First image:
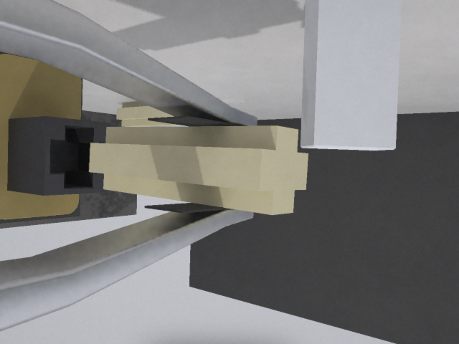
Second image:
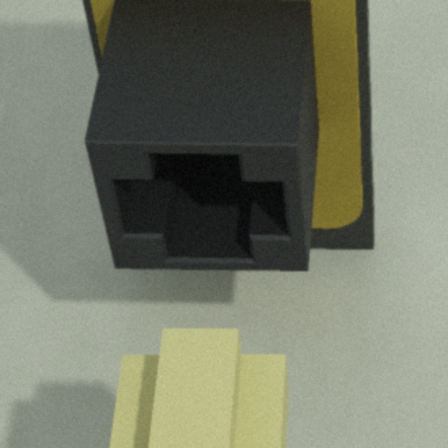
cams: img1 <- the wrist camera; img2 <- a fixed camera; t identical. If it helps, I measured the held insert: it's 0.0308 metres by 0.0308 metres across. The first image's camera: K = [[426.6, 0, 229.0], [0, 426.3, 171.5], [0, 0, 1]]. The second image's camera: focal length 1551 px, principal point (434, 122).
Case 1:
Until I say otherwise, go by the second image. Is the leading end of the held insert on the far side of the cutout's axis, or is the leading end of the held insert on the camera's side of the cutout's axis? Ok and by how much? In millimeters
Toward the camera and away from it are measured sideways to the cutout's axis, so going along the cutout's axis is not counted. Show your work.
The second image: tip at (207, 375), cutout at (201, 210)
The first image: tip at (116, 158), cutout at (80, 157)
Let g be the gap along the axis, d the offset away from the second image's camera, and s the offset to the right in the second image
s ≈ 5.4 mm
In the second image it looks 31.3 mm out along the axis: 0.79 g + 0.62 d - 0.01 s = 31.3
In the first image it looks 0.3 mm across the axis (down is positive): -0.99 d - 0.17 s = 0.3
Solving: g = 40.7 mm, d = -1.2 mm
=> 1.2 mm to the camera's side

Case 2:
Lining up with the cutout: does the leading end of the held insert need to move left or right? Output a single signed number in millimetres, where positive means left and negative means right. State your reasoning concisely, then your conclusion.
Tip at (207, 375), cutout at (201, 210)
Gap along the axis ≈ 40.8 mm
Pushed straight in, it lands at (227, 210)
Its miss has a component of 25.9 px right
Scale that way ≈ 4.79 px/mm
Offset = 25.9 / 4.79 = 5.4 mm
=> 5.4

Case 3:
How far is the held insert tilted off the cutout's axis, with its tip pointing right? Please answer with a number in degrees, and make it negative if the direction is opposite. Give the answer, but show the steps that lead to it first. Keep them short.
Tip at (207, 375)
10 mm back along its center line: (203, 420)
If it were straight, that would be at (201, 420)
The difference has a component of 1.3 px right
At about 5.35 px/mm, that's 1.3 / 5.35 = 0.2 mm
Its tail end leans asin(0.2 / 10) = 1° that way, so its tip points left
=> -1
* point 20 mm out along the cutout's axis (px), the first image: (101, 157)
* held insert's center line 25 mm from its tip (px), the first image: (148, 161)
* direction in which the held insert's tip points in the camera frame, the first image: [-0.77, -0.06, 0.64]
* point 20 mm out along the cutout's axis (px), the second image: (190, 287)
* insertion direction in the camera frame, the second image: [0.01, -0.74, 0.67]
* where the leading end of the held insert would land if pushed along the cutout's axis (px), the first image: (71, 157)
